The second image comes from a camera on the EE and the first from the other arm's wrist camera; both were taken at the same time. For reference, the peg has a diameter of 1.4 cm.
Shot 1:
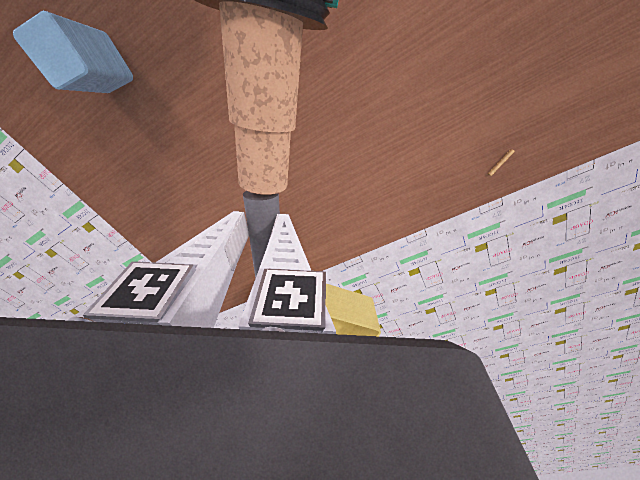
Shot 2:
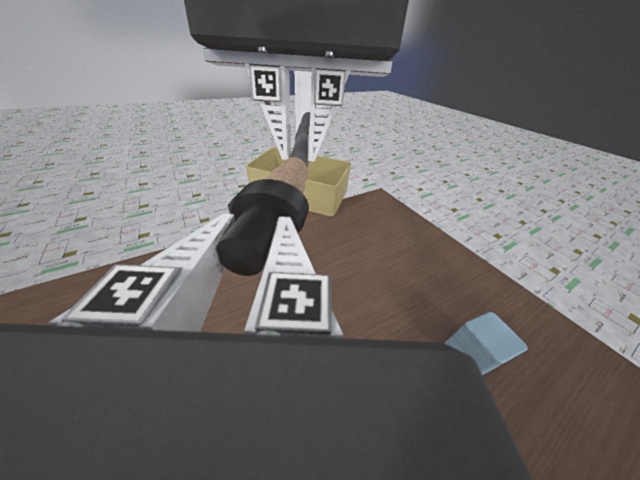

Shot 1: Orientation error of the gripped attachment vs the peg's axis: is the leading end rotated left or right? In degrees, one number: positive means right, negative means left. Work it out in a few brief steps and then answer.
Leading end at (263, 184)
30 mm back along its center line: (263, 93)
If it were straight, that would be at (254, 92)
The difference has a component of 8.3 px right
At about 3.28 px/mm, that's 8.3 / 3.28 = 2.5 mm
Its back end leans asin(2.5 / 30) = 5° that way, so its leading end points left
Final answer: -5
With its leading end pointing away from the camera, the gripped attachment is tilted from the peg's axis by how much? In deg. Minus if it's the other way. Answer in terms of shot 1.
6
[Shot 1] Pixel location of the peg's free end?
(261, 193)
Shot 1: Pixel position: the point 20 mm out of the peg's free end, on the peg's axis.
(255, 139)
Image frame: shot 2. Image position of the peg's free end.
(297, 168)
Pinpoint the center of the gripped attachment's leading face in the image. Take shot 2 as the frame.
(294, 171)
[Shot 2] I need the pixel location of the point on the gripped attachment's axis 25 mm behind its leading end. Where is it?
(285, 186)
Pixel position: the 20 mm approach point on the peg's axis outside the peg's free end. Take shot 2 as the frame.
(294, 182)
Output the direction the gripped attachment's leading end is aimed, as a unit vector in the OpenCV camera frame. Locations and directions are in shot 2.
[0.12, -0.59, 0.80]
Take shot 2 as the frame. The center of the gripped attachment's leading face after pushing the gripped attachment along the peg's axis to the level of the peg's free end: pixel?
(295, 169)
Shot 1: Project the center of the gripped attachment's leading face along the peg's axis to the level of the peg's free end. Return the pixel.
(264, 193)
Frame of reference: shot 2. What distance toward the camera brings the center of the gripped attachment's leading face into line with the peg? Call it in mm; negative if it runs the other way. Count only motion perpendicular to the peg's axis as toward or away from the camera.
0.6
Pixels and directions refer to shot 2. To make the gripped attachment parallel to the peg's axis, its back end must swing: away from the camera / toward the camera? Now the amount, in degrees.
2° away
